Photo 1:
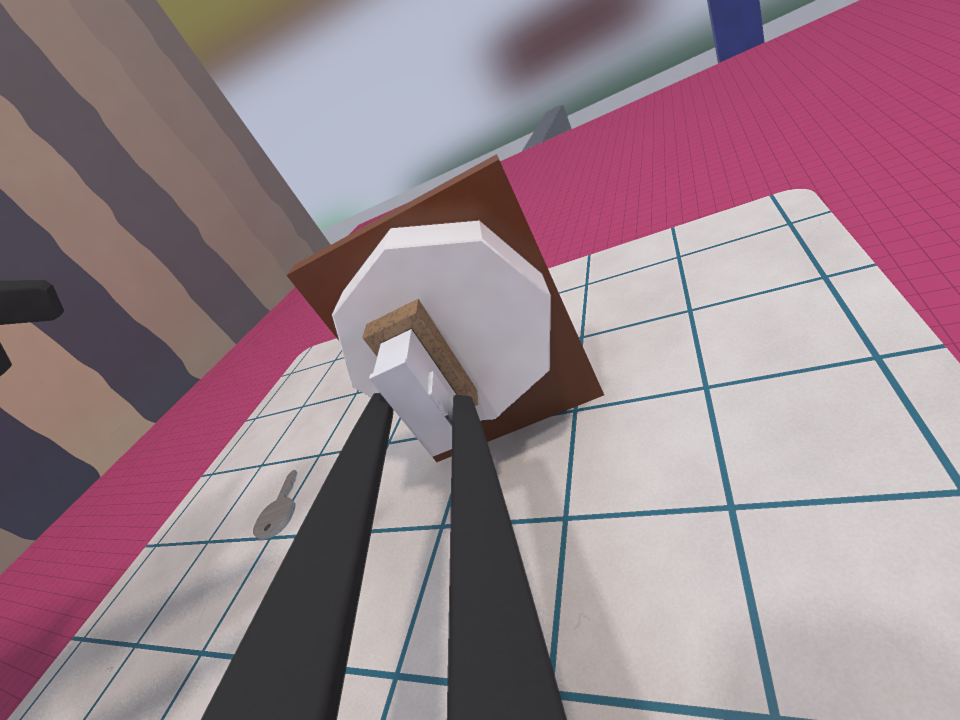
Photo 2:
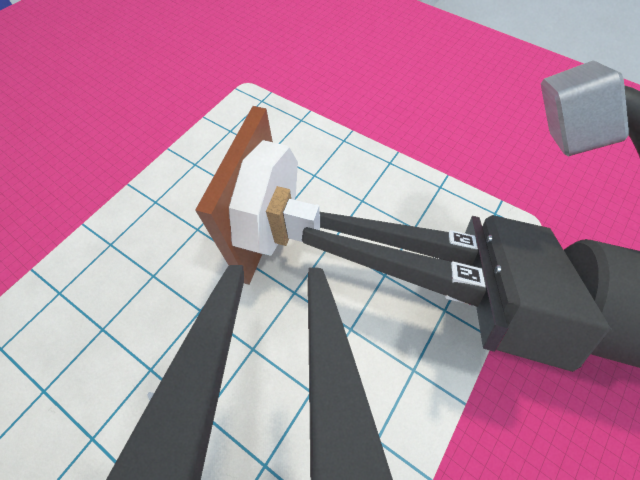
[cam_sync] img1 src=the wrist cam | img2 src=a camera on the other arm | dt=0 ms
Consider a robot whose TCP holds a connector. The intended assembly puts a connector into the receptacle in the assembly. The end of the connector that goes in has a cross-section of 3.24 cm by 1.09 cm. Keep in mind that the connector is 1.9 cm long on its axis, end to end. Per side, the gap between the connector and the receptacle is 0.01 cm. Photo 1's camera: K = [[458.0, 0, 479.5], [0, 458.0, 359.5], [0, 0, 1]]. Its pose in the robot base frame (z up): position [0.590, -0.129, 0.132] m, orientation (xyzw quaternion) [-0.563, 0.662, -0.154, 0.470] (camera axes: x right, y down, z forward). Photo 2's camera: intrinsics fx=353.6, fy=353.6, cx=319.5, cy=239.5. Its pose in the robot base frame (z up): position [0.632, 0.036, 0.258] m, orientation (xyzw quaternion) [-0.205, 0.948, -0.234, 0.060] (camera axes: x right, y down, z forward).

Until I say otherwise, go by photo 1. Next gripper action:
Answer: It's lined up and straight, so guide it straight in.
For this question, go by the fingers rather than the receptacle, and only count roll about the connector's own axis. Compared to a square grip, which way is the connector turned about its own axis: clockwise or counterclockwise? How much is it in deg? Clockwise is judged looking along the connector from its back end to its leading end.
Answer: 31° counterclockwise
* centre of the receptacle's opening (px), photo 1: [423, 373]
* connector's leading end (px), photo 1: [423, 374]
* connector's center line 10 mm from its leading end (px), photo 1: [421, 393]
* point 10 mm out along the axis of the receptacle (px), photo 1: [421, 392]
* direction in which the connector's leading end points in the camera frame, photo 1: [-0.05, -0.55, 0.83]
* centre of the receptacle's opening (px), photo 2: [288, 219]
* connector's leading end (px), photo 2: [288, 219]
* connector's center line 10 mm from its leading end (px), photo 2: [303, 223]
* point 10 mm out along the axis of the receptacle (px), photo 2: [302, 223]
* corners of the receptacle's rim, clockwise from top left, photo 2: [288, 198], [293, 225], [287, 238], [282, 212]
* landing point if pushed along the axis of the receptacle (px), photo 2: [288, 219]
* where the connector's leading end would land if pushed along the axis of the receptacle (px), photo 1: [423, 373]
